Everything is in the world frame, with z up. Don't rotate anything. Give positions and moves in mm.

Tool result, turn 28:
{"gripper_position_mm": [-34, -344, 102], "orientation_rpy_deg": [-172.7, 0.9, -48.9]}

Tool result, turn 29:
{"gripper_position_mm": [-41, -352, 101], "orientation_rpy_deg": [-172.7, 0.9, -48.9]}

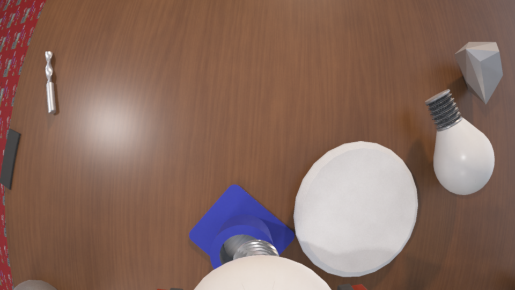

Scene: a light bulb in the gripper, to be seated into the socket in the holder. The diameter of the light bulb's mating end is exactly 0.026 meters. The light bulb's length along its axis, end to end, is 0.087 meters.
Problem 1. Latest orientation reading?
[-172.7, 0.9, -48.9]
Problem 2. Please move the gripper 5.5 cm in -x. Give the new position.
[-96, -352, 101]
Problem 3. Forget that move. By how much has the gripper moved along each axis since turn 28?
[-7, -8, -1]
